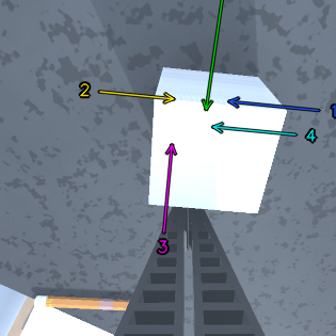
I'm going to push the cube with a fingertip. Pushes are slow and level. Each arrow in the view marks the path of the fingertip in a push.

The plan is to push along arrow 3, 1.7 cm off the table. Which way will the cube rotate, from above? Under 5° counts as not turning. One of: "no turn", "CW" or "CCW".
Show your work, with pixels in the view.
The push goes from (163, 232) to (171, 145).
In the view, it goes mostly up.
The center of mass is at (207, 135). Projected to the push's height, it's at (206, 129).
The push's line passes left of the center of mass.
Pushing up, left of the center of mass, turns it clockwise.
Answer: CW
